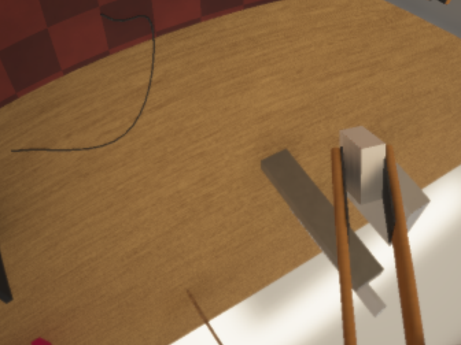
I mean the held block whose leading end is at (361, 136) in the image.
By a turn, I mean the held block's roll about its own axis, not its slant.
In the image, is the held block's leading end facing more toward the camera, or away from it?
Toward
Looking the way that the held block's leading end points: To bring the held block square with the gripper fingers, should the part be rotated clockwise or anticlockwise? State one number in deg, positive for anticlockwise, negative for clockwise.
+23
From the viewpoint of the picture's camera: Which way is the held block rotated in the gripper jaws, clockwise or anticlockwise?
Anticlockwise
